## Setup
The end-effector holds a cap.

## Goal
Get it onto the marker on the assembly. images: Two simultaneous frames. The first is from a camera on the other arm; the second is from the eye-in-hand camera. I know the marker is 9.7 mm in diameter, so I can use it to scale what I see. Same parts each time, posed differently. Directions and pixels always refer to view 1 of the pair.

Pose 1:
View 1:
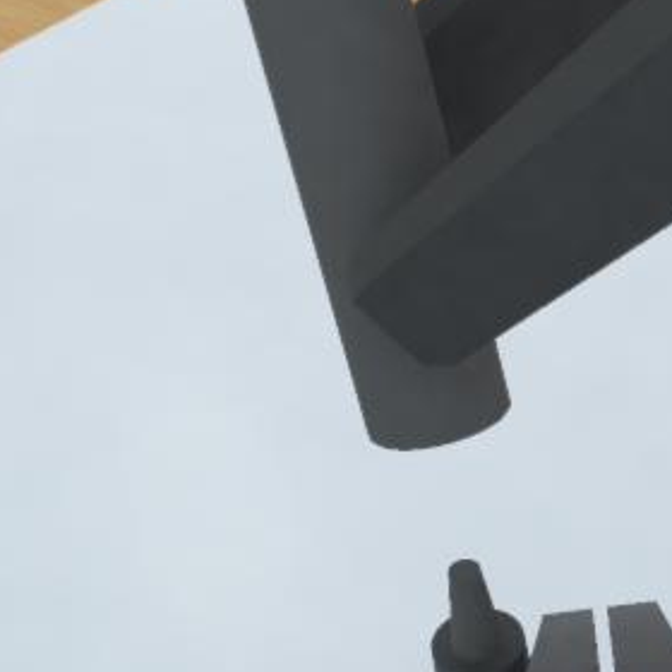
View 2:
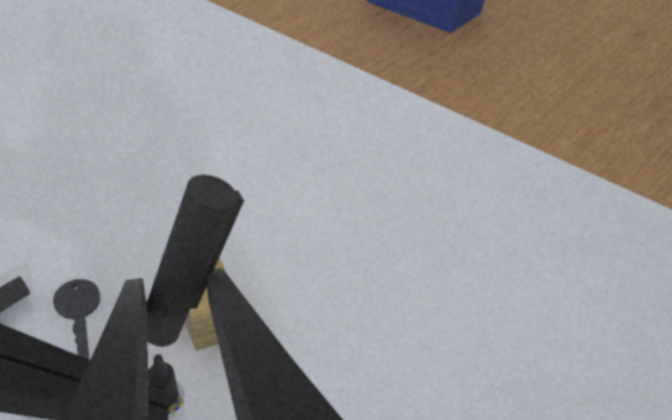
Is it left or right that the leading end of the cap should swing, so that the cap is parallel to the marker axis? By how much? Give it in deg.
4° left
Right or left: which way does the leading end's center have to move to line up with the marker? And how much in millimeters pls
0.4 mm left
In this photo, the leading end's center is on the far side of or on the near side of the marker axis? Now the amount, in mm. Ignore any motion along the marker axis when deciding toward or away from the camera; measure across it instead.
1.8 mm to the far side
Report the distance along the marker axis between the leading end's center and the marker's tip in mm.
15.5 mm

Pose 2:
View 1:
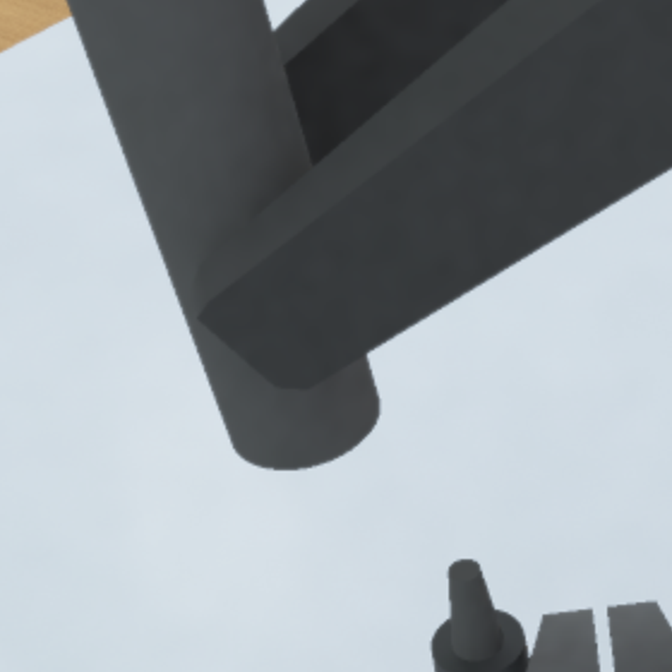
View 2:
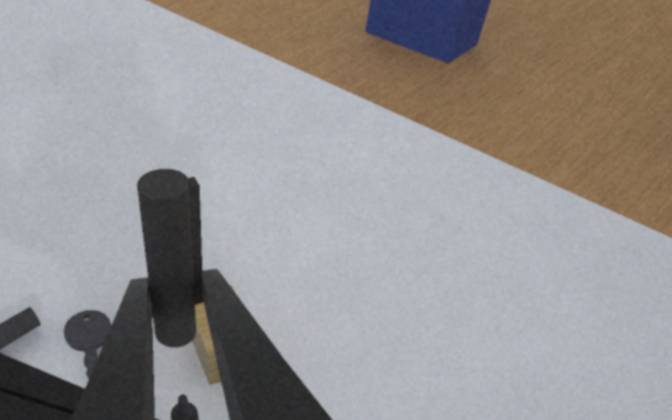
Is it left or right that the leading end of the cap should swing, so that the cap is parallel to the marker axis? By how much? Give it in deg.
3° left
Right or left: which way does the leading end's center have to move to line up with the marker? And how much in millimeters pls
10.0 mm right
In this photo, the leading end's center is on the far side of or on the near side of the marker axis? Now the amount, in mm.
0.4 mm to the near side
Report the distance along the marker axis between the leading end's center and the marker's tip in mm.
19.9 mm

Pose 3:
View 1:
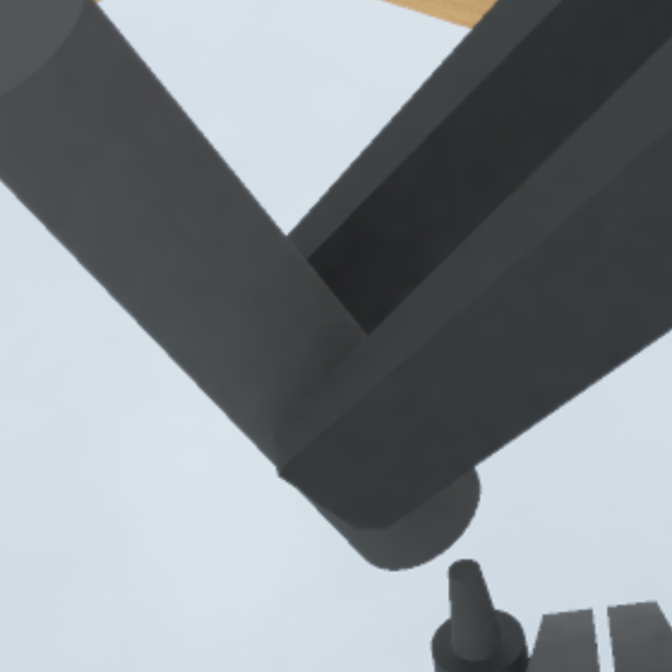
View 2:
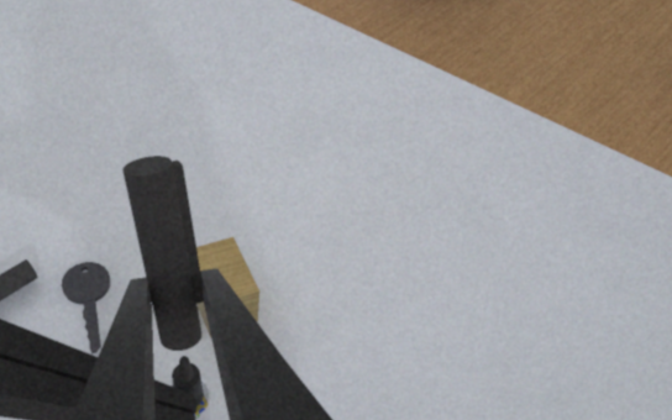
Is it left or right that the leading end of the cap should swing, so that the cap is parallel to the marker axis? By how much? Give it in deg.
21° left
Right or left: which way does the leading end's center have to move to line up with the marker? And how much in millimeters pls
2.8 mm right
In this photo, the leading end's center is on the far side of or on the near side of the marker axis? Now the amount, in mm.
0.3 mm to the near side
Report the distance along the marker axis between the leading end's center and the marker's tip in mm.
8.0 mm
